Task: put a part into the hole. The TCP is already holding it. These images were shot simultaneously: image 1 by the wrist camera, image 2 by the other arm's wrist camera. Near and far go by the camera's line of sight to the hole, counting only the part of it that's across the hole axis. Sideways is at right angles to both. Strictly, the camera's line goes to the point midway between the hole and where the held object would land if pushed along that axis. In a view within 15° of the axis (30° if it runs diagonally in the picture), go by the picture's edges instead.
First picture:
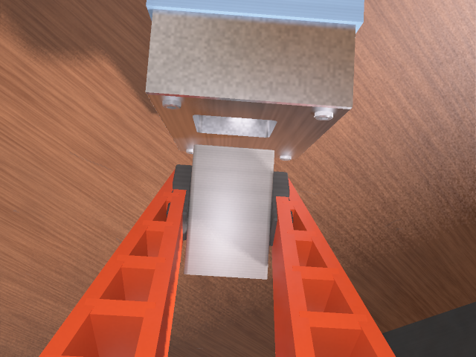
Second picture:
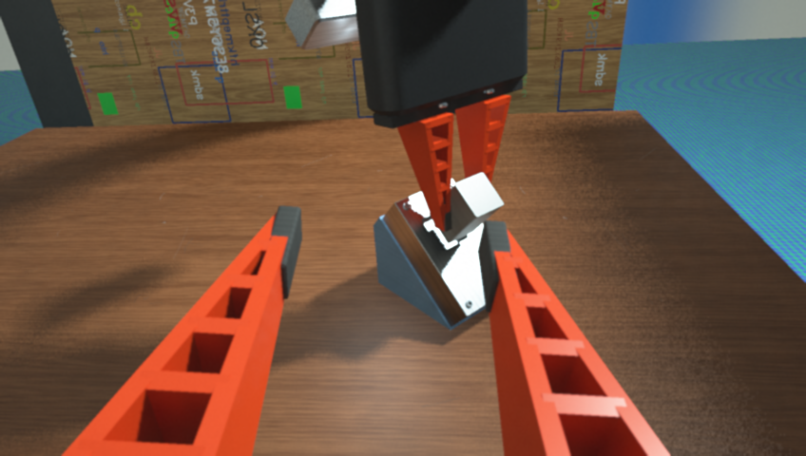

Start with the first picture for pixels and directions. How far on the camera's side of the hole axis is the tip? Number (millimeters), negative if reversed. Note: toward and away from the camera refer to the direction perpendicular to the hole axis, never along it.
+0.1

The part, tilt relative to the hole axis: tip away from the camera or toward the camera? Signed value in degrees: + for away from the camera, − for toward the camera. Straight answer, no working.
0

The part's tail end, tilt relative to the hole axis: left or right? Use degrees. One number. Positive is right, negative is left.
0

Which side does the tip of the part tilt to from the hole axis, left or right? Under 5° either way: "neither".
neither
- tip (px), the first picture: (233, 153)
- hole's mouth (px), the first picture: (234, 127)
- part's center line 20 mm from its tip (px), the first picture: (228, 222)
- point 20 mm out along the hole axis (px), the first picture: (229, 195)
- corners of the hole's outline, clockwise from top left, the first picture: (192, 114), (277, 120), (269, 137), (197, 132)
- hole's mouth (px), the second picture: (445, 228)
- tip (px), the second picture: (451, 222)
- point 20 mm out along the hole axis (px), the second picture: (460, 213)
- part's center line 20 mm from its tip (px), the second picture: (467, 206)
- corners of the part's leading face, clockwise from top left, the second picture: (428, 213), (454, 201), (474, 231), (447, 244)
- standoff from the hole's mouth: 7.9 mm
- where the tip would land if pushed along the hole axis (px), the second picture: (445, 228)
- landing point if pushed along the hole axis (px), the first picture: (234, 127)
